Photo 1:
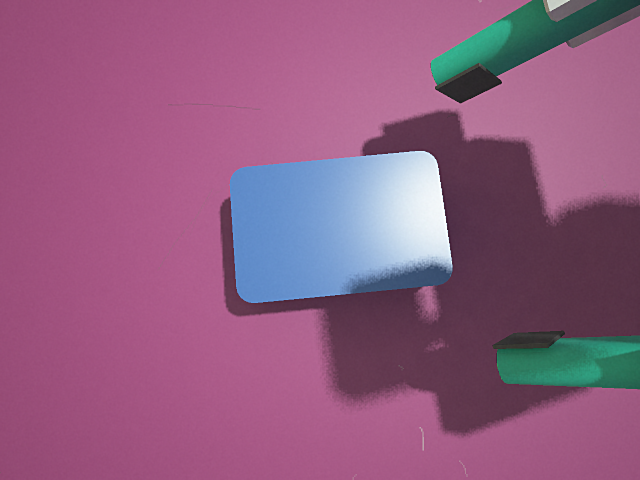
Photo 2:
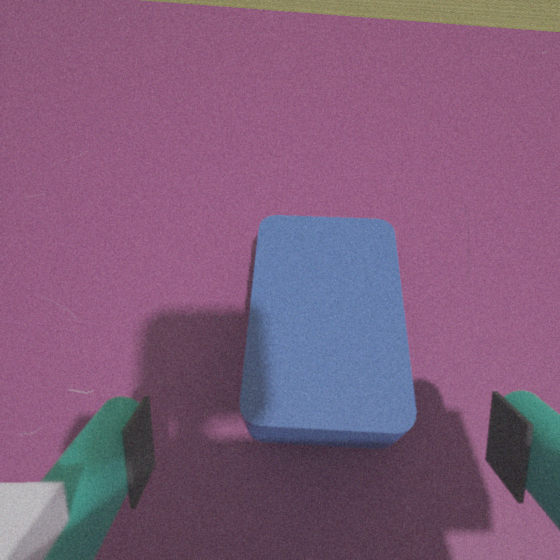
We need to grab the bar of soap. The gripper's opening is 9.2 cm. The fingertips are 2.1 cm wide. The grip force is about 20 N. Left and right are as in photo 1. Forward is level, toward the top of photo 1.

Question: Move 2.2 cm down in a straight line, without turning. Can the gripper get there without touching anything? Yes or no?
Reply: Yes
